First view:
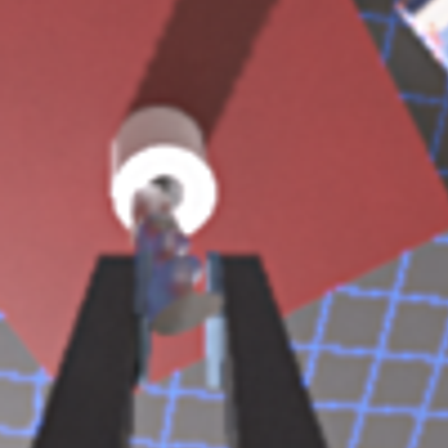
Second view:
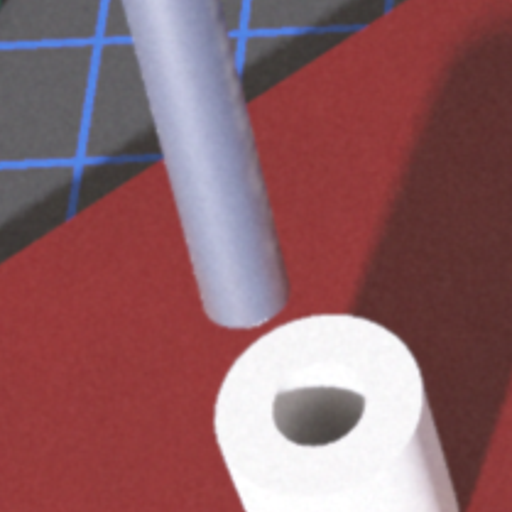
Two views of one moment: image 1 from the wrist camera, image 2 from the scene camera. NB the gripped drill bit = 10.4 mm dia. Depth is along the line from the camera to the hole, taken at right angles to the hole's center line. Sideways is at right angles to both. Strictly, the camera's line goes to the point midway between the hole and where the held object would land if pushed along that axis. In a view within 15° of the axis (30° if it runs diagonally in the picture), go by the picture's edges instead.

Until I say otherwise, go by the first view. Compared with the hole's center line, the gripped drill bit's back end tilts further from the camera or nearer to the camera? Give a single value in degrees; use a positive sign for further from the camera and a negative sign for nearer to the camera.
-16.1

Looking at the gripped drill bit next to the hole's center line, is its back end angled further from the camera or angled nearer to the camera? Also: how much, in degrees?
16.1° nearer

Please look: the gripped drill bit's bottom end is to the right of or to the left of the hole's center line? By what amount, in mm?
4.5 mm left

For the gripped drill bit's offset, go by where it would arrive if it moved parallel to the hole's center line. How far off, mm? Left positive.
4.5 mm

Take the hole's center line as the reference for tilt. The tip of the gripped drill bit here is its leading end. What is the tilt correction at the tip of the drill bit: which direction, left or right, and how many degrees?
Right, 2.2°

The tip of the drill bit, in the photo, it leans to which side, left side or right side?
left

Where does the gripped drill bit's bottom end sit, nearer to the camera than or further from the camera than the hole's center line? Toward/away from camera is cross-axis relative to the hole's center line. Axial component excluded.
nearer
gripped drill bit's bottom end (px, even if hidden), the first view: (147, 205)
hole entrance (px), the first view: (164, 194)
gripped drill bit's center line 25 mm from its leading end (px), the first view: (152, 219)
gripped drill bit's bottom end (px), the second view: (249, 303)
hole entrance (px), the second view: (319, 405)
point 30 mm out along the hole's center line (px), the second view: (274, 276)
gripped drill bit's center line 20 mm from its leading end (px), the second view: (216, 176)
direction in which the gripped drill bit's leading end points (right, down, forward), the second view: [0.08, 0.83, 0.56]
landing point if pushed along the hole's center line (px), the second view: (276, 378)
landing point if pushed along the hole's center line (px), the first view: (145, 177)
